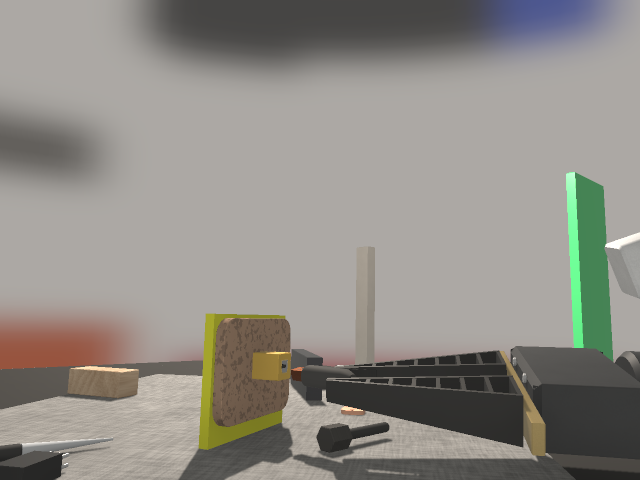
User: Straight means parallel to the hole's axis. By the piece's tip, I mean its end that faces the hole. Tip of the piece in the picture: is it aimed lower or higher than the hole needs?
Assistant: higher
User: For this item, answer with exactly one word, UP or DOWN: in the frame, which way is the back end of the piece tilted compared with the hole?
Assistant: DOWN
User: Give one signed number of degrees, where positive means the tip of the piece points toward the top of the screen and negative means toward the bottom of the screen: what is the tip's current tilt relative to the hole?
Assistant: 2
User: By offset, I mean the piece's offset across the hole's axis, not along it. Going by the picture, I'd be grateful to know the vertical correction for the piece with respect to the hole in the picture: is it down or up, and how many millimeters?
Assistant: Up, 4.3 mm
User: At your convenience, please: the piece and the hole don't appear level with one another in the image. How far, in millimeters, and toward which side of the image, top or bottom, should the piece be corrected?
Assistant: Toward the top, 4.3 mm
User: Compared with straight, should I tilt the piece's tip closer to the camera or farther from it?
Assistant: Closer to the camera.
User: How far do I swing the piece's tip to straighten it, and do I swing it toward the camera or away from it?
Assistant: 19°, toward the camera
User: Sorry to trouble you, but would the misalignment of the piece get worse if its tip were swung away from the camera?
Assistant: Yes
